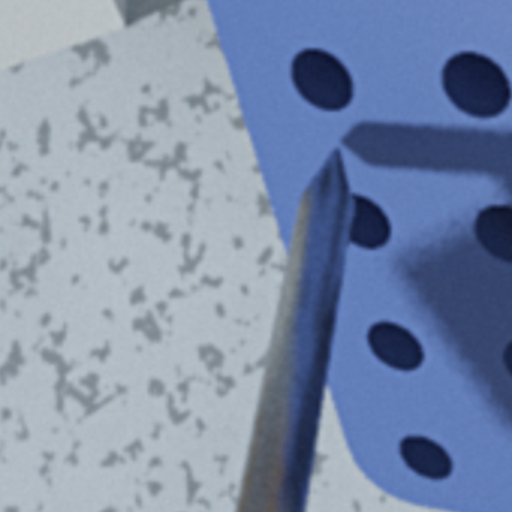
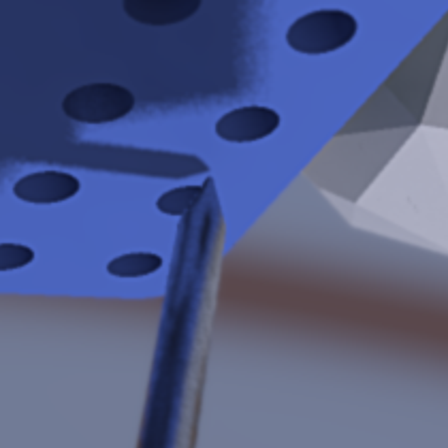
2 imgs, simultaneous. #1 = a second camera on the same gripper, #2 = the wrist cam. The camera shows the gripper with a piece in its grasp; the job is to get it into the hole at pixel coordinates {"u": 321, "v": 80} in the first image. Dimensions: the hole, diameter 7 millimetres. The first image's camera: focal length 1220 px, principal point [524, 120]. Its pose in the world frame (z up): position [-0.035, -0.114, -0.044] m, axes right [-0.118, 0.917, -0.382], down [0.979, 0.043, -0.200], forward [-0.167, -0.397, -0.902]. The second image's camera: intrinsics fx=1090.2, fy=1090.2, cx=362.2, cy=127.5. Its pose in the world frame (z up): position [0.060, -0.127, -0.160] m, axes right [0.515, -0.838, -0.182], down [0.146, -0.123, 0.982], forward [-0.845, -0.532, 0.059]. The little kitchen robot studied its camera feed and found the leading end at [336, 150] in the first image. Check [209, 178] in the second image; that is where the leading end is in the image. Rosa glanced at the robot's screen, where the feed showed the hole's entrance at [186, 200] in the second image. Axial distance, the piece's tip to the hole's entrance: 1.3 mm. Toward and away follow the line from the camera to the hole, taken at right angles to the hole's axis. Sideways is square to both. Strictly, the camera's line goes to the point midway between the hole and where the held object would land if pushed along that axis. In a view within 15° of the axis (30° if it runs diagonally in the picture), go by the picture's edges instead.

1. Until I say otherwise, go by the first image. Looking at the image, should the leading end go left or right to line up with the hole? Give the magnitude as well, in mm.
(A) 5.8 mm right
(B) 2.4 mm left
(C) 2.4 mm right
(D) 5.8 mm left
D

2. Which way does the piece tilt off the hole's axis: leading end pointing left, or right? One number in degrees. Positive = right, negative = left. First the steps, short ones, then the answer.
Leading end at [336, 150]
30 mm back along its center line: [291, 399]
If it were straight, that would be at [150, 349]
The difference has a component of 134.3 px right
At about 12.74 px/mm, that's 134.3 / 12.74 = 10.5 mm
Its rear end leans asin(10.5 / 30) = 20° that way, so its leading end points left
Final answer: -20

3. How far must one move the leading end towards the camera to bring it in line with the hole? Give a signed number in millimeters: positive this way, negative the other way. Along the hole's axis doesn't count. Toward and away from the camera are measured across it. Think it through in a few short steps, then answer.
The first image: leading end at [336, 150], hole at [321, 80]
The second image: leading end at [209, 178], hole at [186, 200]
Let g be the gap along the axis, d the offset away from the first image's camera, and s the offset to the right in the first image
s ≈ 5.8 mm
In the first image it looks 3.8 mm out along the axis: 0.68 g + 0.73 d - 0.03 s = 3.8
In the second image it looks -2.1 mm out along the axis: 0.87 g - 0.1 d - 0.47 s = -2.1
Solving: g = 1.2 mm, d = 4.3 mm
Final answer: 4.3

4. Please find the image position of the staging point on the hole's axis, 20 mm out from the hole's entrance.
[202, 194]

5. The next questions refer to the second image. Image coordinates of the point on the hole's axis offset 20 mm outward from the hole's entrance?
[209, 363]

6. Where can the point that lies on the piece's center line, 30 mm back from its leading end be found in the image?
[173, 401]

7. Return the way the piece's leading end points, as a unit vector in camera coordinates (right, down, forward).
[0.00, -0.63, 0.78]

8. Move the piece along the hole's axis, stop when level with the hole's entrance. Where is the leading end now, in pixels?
[208, 169]

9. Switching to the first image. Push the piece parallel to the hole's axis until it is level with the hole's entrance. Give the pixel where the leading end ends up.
[342, 144]
